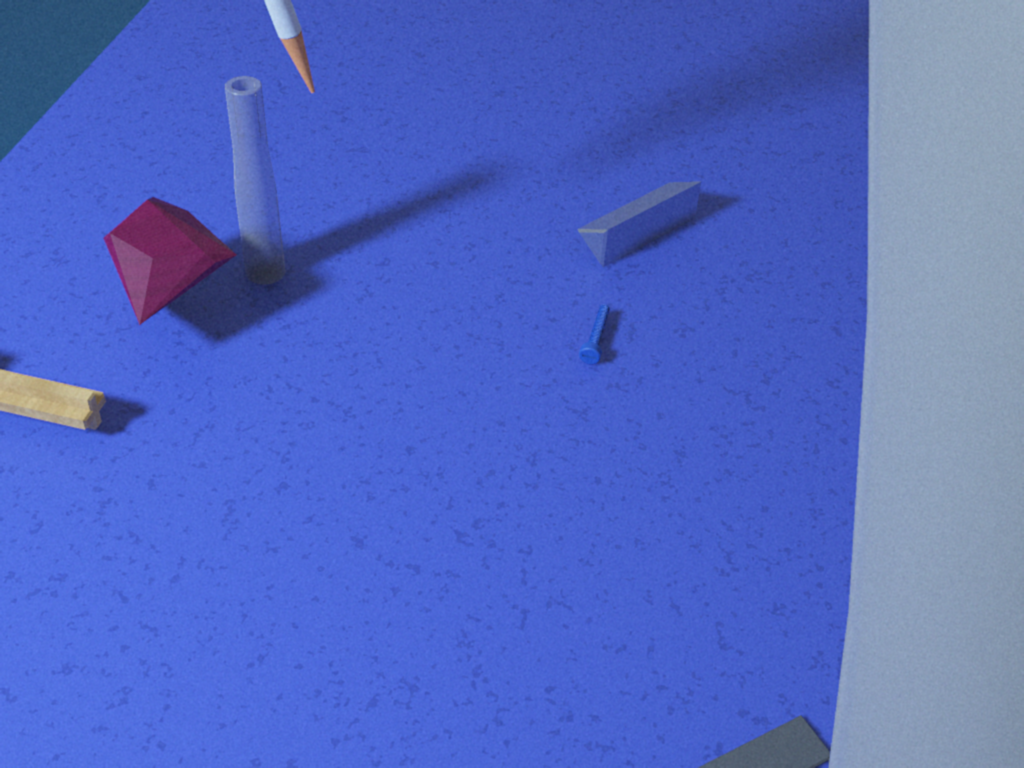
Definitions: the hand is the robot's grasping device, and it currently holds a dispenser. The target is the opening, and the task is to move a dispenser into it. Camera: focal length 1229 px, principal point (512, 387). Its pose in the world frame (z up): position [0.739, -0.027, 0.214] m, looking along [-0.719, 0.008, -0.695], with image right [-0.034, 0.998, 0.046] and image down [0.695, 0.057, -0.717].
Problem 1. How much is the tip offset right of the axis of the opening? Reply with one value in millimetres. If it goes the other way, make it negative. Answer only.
28
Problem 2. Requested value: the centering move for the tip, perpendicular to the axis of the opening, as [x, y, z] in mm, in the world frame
[-2.8, -29.1, 0.0]
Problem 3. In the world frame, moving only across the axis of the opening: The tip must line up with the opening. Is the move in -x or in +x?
-x
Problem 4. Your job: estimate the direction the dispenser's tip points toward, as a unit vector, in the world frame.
[-0.01, 0.27, -0.96]
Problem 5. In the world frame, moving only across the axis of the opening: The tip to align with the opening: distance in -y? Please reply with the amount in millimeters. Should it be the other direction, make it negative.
29
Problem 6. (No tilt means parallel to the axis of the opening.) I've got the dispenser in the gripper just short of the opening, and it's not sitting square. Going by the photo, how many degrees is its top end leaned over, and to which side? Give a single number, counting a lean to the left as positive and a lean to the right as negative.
15°
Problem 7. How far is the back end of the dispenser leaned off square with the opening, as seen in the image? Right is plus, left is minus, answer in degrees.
-15°
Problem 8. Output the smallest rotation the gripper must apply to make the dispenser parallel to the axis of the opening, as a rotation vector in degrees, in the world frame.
[-16, 0, 0]
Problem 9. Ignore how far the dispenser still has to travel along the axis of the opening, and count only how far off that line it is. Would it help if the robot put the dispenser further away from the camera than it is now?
Yes
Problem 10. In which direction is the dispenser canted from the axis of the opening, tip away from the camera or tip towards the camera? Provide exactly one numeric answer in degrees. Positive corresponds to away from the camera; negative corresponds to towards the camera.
-3
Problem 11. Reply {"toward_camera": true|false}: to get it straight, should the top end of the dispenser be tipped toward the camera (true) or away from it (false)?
{"toward_camera": true}
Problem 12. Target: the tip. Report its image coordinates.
(313, 91)
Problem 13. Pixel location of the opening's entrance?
(243, 84)
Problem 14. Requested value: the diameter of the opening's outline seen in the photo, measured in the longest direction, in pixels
23
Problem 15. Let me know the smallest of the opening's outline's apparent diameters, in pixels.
12
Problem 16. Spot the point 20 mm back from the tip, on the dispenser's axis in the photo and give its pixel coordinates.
(296, 48)
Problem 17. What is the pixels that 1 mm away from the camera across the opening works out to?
1.3
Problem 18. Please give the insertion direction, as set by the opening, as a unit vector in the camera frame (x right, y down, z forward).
[-0.05, 0.72, 0.70]
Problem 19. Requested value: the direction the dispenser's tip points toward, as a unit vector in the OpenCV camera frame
[0.22, 0.70, 0.68]
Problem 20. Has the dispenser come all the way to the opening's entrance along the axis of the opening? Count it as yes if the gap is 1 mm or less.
Yes
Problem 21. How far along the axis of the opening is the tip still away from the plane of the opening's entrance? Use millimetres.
0 mm
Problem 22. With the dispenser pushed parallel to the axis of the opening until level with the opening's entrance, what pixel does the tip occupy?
(313, 92)
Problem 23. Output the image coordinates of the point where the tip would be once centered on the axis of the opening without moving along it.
(243, 84)
